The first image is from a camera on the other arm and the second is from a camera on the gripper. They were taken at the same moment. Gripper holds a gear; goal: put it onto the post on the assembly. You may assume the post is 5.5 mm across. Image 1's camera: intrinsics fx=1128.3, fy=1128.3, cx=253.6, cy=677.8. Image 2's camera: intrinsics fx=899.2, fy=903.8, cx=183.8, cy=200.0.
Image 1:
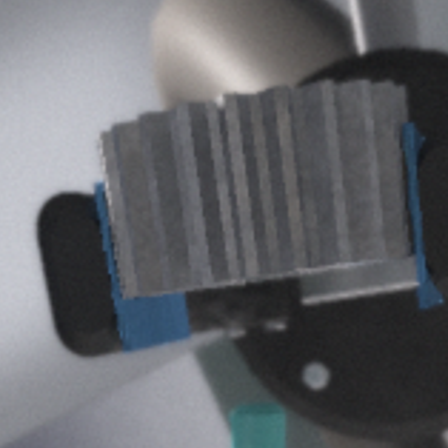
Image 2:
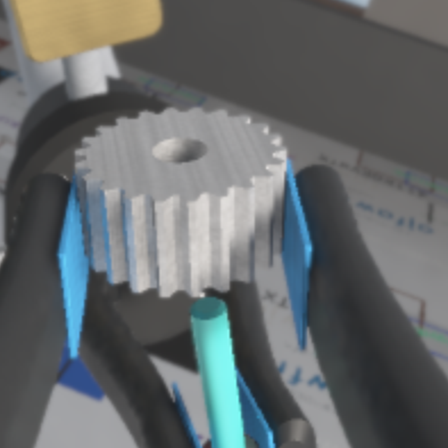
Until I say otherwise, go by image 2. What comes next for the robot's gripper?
Tilt the gear's tail end 5.6° left, pivoting on its leading end. Shift the gear 1.9 mm right. Then push it straight on.
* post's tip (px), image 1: (256, 404)
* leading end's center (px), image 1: (270, 277)
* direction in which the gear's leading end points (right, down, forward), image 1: [0.14, 0.94, 0.31]
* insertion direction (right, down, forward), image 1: [0.04, 0.94, 0.34]
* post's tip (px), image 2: (207, 304)
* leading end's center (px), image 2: (183, 238)
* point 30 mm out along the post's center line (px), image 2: (179, 121)
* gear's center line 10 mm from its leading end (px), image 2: (181, 176)
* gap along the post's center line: 11.9 mm
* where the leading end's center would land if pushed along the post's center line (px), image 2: (194, 306)
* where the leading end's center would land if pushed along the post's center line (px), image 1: (275, 404)
